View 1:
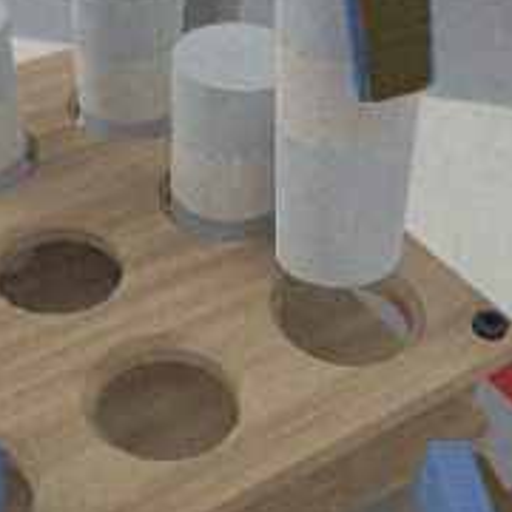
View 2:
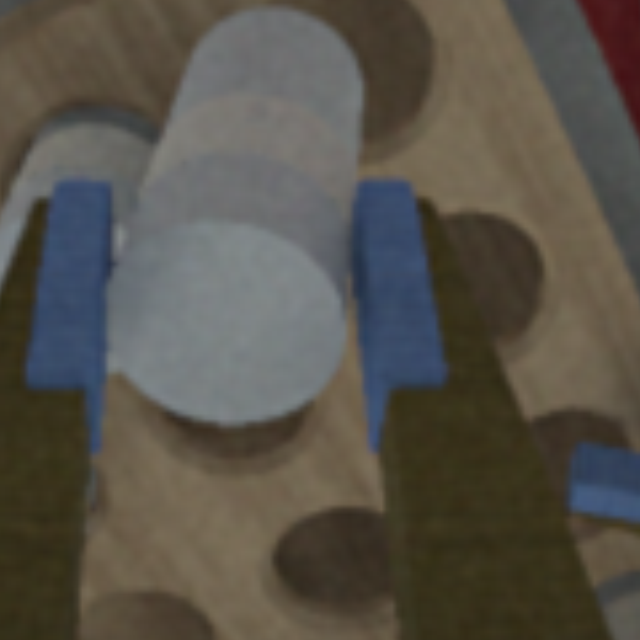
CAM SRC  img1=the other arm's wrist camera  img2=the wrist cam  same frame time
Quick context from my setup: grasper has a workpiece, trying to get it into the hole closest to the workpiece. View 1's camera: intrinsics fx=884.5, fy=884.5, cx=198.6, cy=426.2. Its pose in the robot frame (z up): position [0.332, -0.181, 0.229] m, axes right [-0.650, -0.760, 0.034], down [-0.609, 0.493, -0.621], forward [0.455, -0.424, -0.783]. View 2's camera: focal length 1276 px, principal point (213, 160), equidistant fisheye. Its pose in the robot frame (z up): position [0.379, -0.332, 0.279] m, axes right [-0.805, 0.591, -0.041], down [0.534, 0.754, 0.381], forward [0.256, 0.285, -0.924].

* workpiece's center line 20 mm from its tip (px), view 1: (343, 156)
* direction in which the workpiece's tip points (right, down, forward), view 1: [0.06, 0.68, 0.73]
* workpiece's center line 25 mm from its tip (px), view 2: (255, 176)
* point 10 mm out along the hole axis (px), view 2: (351, 94)
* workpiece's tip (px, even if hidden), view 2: (274, 86)
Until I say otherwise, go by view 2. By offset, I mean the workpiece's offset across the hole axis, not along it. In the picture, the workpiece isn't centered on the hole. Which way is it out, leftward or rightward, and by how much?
Leftward, 10 mm
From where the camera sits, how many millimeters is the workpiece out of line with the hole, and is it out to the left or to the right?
10 mm, to the left
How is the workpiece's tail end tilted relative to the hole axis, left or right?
left
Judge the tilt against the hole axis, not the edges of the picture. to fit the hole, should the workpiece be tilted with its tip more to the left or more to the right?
left
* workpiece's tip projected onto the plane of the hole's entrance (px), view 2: (274, 75)
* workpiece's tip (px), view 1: (337, 253)
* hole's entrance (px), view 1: (347, 308)
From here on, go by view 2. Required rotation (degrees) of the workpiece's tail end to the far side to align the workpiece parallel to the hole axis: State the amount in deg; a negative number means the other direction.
-4.5
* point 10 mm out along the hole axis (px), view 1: (356, 267)
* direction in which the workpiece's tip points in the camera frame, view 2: [0.13, -0.46, 0.88]
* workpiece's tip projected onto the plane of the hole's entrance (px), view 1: (333, 272)
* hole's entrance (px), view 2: (347, 69)
